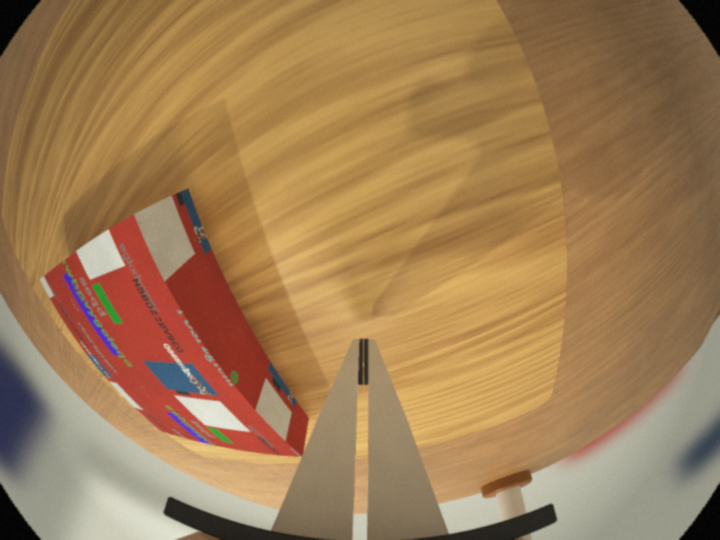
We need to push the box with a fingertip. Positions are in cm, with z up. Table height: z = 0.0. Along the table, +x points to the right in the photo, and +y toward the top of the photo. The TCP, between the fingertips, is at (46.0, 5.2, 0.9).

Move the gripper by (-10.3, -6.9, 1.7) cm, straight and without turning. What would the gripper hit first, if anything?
The box

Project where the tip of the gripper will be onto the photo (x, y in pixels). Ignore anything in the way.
(193, 424)

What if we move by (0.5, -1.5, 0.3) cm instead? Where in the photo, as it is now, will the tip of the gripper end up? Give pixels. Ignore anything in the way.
(375, 372)

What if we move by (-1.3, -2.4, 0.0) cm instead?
(333, 378)

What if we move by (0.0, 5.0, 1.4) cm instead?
(365, 228)
